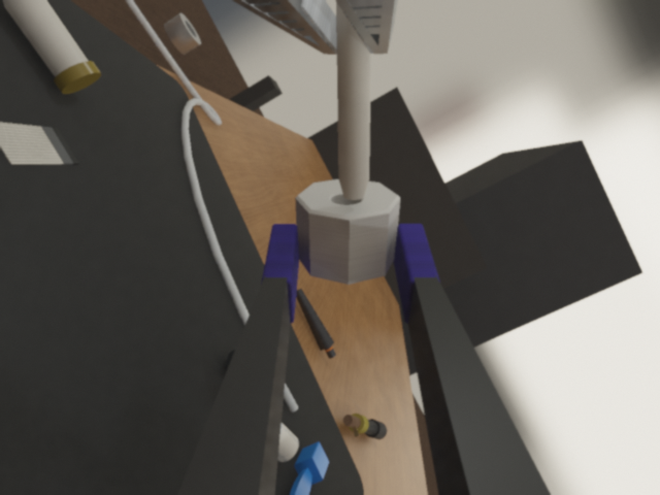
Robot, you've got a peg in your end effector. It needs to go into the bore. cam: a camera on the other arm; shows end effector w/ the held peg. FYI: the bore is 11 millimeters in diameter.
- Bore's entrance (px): (346, 198)
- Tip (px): (353, 196)
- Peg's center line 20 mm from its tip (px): (353, 135)
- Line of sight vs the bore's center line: 68 degrees
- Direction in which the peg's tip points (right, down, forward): [0.02, 0.90, 0.43]
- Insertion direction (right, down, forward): [0.00, 0.88, 0.48]
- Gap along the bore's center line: 3.7 mm
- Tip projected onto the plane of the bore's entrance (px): (353, 206)
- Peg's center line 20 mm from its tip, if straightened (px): (355, 136)
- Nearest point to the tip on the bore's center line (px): (346, 188)
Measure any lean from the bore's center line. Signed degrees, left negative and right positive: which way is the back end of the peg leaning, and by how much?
-2°
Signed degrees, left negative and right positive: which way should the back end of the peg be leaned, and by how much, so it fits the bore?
+2°
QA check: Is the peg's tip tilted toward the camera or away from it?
The tip is tilted 3° toward the camera.
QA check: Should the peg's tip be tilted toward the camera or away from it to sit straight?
The tip should be tilted 3° away from the camera.
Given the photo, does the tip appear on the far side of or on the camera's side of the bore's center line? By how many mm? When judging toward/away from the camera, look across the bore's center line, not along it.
7.4 mm to the camera's side
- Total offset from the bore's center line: 7.8 mm
